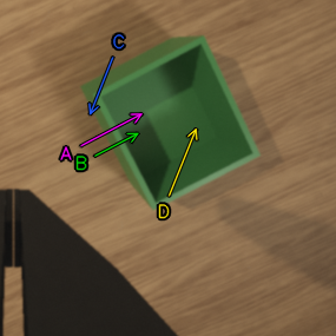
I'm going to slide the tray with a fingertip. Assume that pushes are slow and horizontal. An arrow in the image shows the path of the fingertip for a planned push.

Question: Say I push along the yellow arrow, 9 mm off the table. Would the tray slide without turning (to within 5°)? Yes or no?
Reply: No
